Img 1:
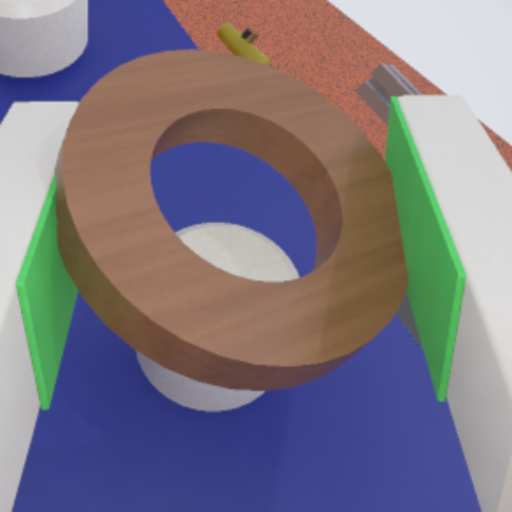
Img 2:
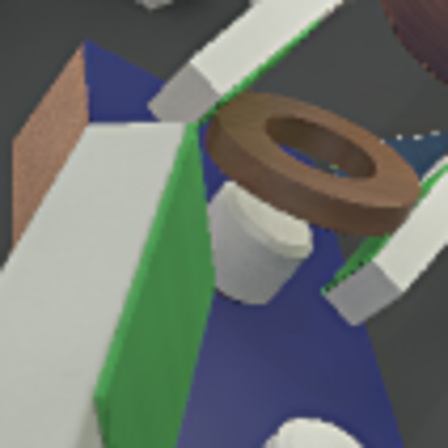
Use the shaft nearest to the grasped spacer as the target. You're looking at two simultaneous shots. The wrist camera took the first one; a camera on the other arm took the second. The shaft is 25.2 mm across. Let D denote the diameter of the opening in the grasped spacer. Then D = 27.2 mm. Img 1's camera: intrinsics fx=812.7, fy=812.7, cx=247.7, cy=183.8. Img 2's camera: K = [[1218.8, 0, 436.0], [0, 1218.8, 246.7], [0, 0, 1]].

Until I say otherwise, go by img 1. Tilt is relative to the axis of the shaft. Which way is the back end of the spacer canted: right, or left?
It's canted right.
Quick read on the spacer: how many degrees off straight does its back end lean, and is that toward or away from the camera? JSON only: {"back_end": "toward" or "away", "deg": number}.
{"back_end": "away", "deg": 4}
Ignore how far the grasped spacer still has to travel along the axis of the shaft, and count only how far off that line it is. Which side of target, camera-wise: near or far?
Far.
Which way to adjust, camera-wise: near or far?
Near.
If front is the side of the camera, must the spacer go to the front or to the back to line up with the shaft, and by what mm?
To the front, 2.3 mm.
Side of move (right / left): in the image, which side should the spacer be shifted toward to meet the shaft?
Right
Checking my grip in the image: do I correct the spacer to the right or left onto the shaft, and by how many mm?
Right, 1.4 mm
